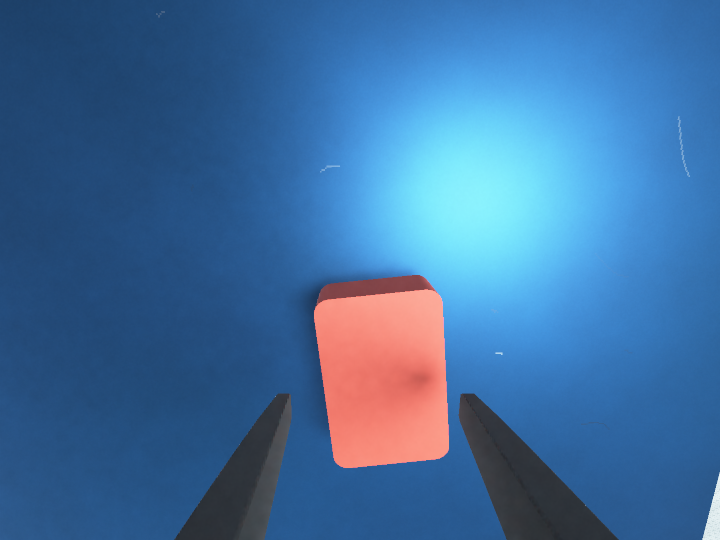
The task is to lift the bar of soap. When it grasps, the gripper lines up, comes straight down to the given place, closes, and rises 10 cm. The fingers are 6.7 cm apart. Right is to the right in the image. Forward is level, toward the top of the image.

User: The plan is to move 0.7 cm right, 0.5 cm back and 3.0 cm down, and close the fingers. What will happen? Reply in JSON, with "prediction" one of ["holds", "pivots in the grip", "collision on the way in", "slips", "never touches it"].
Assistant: {"prediction": "holds"}

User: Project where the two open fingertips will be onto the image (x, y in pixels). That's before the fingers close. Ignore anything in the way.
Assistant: (317, 376) and (455, 376)

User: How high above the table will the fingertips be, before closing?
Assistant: 1.7 cm

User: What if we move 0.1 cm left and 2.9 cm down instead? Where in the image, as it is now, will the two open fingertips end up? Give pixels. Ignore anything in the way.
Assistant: (298, 367) and (438, 367)

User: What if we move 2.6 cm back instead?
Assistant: (294, 460) and (455, 459)

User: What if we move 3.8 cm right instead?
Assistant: (388, 404) and (554, 403)
